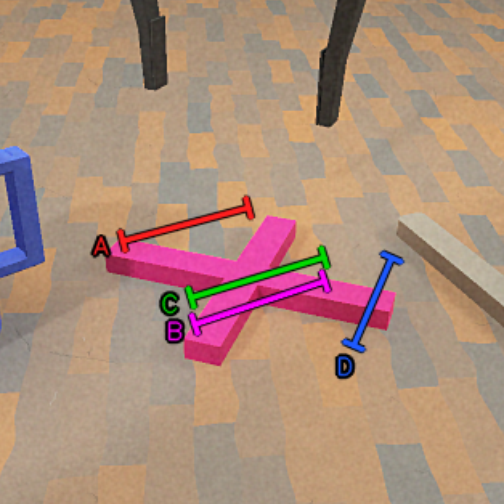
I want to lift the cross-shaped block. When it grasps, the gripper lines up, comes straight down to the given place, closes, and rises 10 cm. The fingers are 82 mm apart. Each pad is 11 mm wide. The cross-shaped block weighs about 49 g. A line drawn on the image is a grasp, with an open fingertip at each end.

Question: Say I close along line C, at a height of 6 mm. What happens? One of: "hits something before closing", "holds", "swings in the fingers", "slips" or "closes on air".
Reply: holds
